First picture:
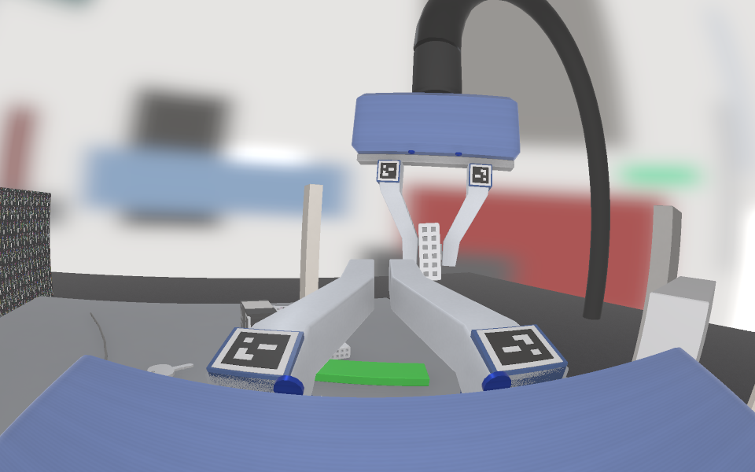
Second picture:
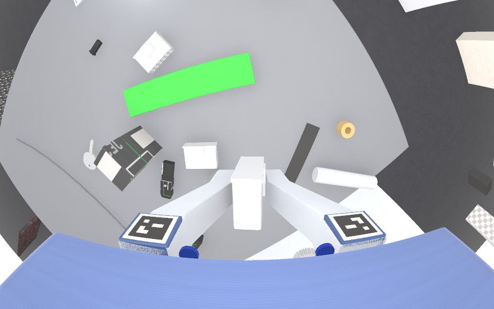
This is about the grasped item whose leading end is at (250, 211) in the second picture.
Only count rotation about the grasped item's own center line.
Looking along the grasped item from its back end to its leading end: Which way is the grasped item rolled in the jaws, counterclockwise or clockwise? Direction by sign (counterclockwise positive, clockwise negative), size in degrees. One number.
-6
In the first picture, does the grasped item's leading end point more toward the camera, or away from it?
toward
